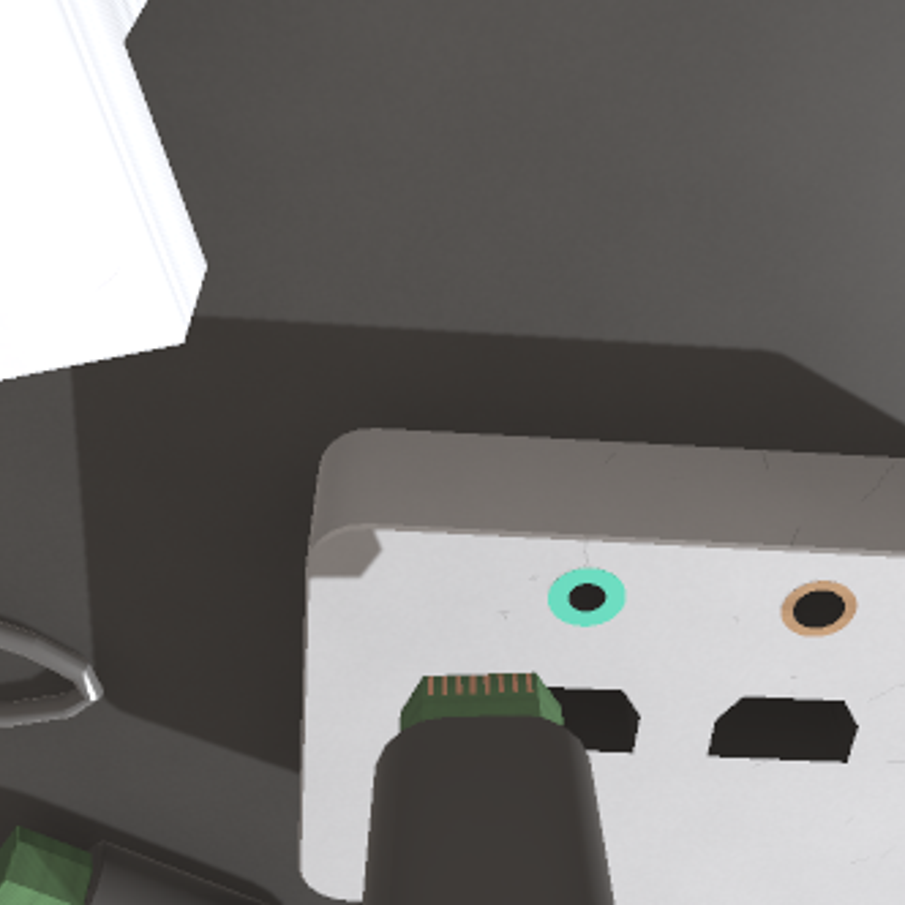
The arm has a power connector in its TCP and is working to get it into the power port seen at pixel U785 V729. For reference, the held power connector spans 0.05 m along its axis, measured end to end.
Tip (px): [480, 716]
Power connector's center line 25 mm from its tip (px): [486, 874]
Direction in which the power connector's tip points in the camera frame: [-0.01, -0.23, 0.97]
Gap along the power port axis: 12 mm
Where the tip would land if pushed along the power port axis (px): [478, 632]
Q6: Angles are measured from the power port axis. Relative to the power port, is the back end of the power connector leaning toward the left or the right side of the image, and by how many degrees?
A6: Toward the right side, 3 degrees
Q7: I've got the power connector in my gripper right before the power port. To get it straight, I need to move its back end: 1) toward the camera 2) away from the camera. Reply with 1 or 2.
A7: 2
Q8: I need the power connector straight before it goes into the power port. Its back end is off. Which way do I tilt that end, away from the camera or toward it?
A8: Away from the camera.
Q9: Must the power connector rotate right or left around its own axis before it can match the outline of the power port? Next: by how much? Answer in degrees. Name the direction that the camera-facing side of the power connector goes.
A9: Right, 6 degrees
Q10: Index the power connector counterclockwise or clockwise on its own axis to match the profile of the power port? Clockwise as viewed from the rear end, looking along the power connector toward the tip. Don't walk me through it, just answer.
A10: Clockwise
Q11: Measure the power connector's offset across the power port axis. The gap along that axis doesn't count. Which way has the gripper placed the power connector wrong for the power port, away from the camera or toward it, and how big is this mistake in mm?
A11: Toward the camera, 22 mm.
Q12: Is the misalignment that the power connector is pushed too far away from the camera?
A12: No
